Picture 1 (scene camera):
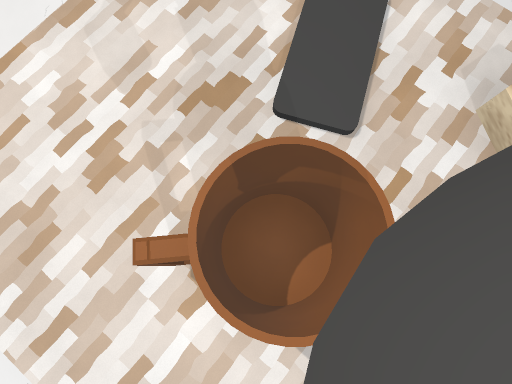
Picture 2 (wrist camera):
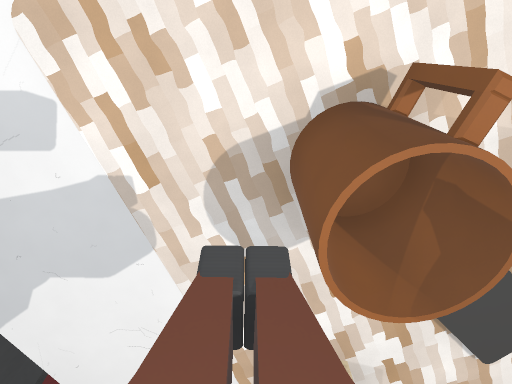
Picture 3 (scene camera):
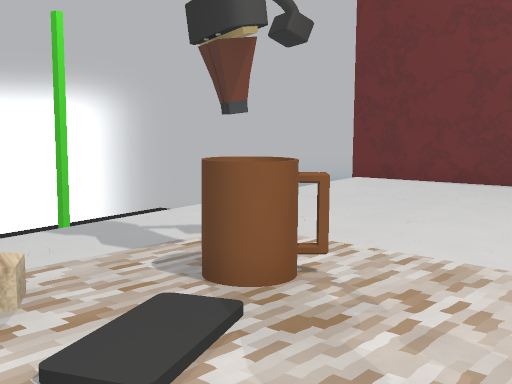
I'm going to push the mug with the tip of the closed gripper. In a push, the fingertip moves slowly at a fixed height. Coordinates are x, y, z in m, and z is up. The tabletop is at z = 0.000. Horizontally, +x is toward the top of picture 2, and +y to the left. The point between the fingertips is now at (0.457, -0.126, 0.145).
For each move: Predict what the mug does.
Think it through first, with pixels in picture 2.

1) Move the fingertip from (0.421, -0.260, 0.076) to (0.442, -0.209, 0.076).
Center of mass: (378, 179)
Path: (505, 243) to (416, 207)
Looking along the push, its line passes 0.001 m right of the center of mass.
That leaves almost no lever to turn it.
Answer: It slides along with almost no turn.
